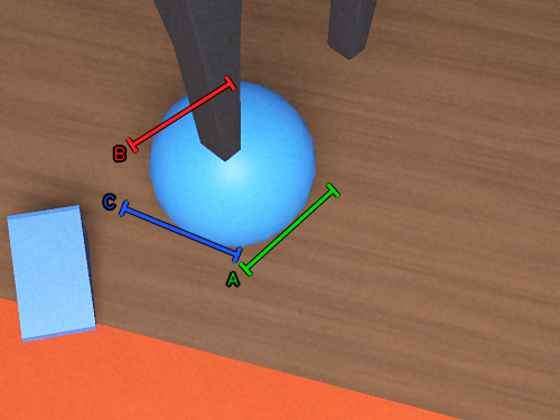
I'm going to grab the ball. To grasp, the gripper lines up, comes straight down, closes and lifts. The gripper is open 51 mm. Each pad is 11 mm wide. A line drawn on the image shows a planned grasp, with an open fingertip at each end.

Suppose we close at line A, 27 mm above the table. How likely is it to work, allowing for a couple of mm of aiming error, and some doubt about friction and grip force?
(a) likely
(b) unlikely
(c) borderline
b
